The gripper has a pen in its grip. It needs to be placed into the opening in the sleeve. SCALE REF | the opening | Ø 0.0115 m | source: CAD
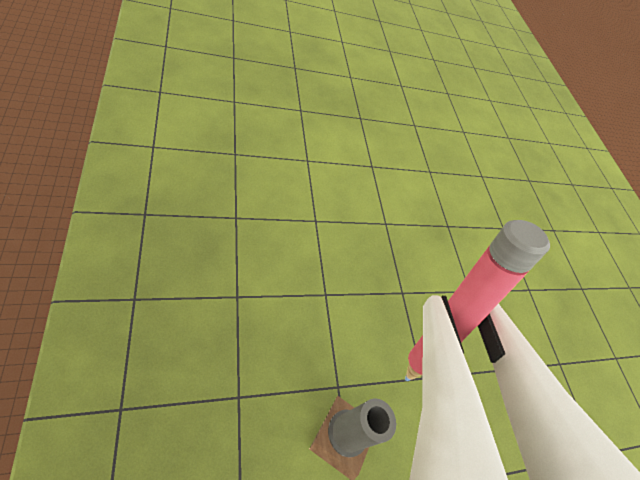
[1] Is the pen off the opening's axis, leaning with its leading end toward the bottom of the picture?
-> Yes

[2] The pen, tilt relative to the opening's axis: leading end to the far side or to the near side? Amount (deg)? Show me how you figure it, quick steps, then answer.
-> Leading end at [406, 379]
50 mm back along its center line: [458, 318]
If it were straight, that would be at [491, 333]
The difference has a component of 17.4 px to the near side
At about 2.27 px/mm, that's 17.4 / 2.27 = 7.7 mm
Its tail end leans asin(7.7 / 50) = 9° that way, so its leading end points to the far side
Answer: Far side, 9°

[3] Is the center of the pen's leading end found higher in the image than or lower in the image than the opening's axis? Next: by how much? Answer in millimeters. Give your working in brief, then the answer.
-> Leading end at [406, 379], opening at [378, 419]
Gap along the axis ≈ 29.4 mm
Pushed straight in, it lands at [373, 397]
Its miss has a component of 22.1 px toward the top of the picture
Scale that way ≈ 2.42 px/mm
Offset = 22.1 / 2.42 = 9.1 mm
Answer: Higher, 9.1 mm

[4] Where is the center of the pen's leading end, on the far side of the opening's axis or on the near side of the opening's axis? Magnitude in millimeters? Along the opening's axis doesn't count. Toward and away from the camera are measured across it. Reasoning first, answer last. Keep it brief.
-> Leading end at [406, 379], opening at [378, 419]
Gap along the axis ≈ 29.4 mm
Pushed straight in, it lands at [373, 397]
Its miss has a component of 5.0 px to the far side
Scale that way ≈ 1.87 px/mm
Offset = 5.0 / 1.87 = 2.7 mm
Answer: Far side, 2.7 mm
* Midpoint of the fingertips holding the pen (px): [458, 301]
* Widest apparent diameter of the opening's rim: 29 px
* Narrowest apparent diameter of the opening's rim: 22 px
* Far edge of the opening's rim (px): [388, 414]
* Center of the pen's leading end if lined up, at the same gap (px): [413, 405]
